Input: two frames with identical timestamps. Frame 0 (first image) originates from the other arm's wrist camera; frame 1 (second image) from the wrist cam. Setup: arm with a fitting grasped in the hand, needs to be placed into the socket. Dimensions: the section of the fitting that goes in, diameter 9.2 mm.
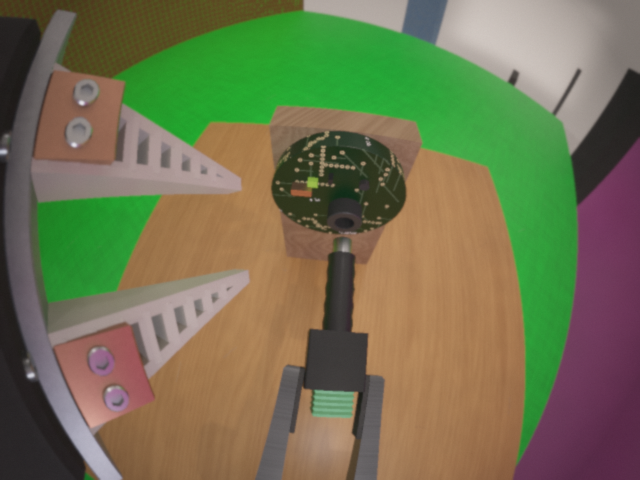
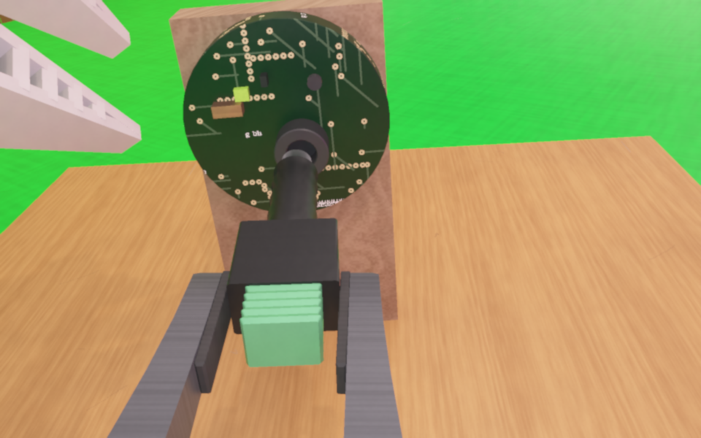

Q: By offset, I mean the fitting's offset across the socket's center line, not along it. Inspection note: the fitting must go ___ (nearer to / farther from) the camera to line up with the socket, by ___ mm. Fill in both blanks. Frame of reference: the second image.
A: Farther from, 2.6 mm

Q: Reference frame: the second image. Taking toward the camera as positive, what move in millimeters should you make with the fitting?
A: -2.6 mm

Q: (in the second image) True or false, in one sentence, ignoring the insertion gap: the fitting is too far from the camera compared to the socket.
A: False, it is not too far from the camera.

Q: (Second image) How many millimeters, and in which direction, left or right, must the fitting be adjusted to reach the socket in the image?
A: 1.2 mm, right

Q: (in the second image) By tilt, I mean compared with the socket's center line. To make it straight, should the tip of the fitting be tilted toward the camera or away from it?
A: The tip should be tilted 3° away from the camera.
